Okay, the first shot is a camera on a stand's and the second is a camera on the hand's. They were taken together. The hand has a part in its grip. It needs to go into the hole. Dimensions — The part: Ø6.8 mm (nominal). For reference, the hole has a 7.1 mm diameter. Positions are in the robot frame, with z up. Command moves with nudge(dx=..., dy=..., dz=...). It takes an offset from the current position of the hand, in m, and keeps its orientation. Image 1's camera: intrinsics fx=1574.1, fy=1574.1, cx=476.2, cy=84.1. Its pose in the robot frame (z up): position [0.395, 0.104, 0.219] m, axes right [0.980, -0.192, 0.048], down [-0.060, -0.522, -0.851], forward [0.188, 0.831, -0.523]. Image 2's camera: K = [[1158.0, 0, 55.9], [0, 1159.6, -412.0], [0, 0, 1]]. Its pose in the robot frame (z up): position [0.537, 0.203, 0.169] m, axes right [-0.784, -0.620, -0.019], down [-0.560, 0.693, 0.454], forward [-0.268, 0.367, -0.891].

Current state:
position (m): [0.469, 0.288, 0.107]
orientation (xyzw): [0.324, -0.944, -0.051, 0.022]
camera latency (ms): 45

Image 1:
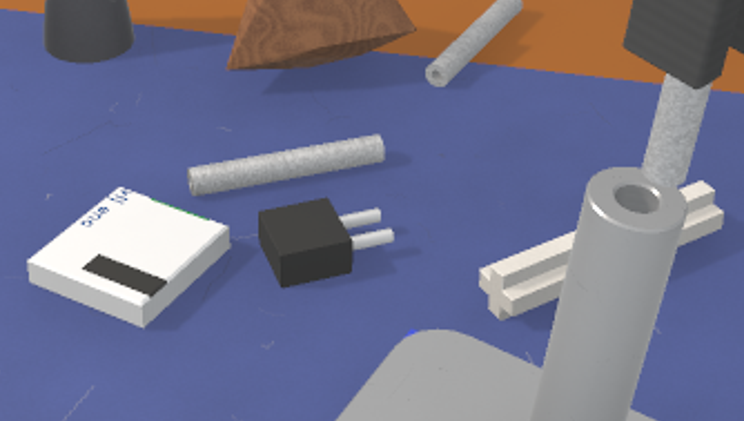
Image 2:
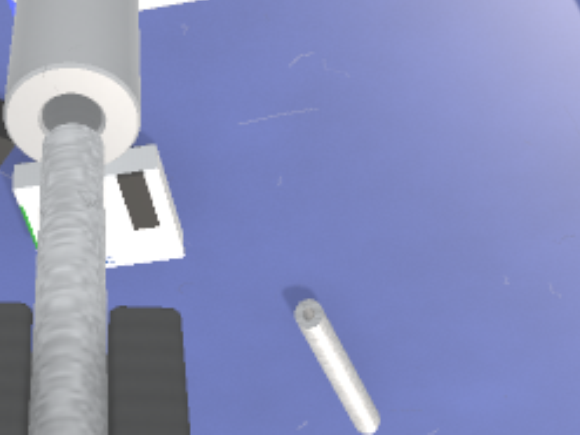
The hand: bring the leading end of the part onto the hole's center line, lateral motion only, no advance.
nudge(dx=-0.002, dy=0.003, dz=0.000)

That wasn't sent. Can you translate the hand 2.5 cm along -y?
nudge(dx=0.000, dy=-0.025, dz=0.000)
